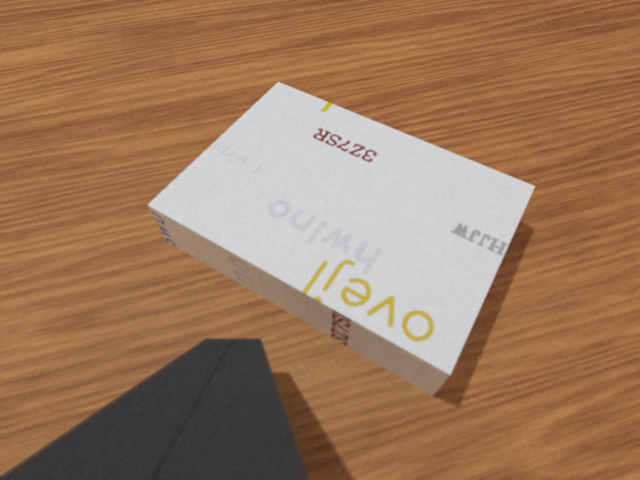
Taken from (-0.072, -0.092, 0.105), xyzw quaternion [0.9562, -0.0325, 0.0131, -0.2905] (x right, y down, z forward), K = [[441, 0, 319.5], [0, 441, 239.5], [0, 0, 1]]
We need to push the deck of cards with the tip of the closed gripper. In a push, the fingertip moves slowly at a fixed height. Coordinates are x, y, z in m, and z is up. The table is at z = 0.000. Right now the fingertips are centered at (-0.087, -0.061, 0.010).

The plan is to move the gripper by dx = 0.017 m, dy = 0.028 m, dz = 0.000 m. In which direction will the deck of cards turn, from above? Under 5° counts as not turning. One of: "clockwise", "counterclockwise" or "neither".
neither

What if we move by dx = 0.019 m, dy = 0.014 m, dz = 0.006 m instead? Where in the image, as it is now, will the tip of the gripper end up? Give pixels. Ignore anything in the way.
(319, 291)

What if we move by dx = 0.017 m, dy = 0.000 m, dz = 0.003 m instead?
(314, 357)

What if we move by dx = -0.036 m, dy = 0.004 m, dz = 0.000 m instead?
(71, 359)
